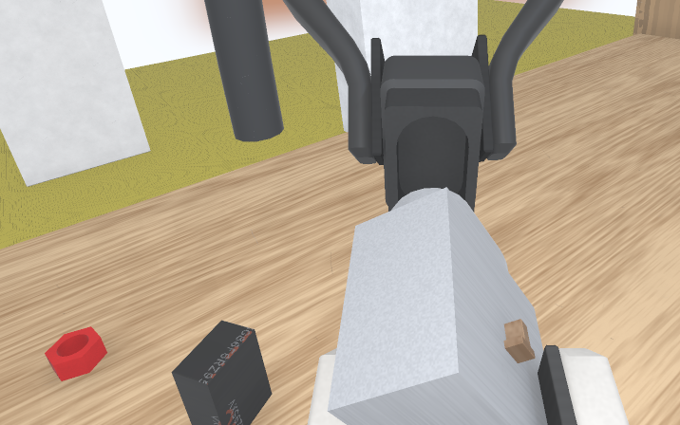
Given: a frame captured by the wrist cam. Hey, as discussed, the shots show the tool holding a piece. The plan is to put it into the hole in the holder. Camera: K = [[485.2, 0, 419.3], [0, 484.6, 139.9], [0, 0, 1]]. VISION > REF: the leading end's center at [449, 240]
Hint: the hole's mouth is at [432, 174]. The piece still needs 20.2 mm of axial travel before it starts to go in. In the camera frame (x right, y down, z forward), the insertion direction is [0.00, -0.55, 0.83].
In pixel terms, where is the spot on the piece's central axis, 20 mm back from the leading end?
[455, 334]
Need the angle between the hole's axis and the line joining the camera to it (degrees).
38
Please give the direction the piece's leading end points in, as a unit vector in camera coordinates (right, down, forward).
[0.00, -0.59, 0.81]
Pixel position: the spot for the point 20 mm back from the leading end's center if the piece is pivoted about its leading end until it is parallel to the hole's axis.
[455, 331]
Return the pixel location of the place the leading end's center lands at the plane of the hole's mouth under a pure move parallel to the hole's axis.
[445, 176]
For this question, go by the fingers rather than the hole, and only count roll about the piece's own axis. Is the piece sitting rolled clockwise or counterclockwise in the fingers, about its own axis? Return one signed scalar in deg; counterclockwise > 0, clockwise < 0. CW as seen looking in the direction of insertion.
+30
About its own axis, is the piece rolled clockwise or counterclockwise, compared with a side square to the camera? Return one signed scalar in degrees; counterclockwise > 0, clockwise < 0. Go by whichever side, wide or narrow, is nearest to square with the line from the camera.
+25
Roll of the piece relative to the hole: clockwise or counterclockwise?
Counterclockwise
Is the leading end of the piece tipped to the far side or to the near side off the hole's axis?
Near side
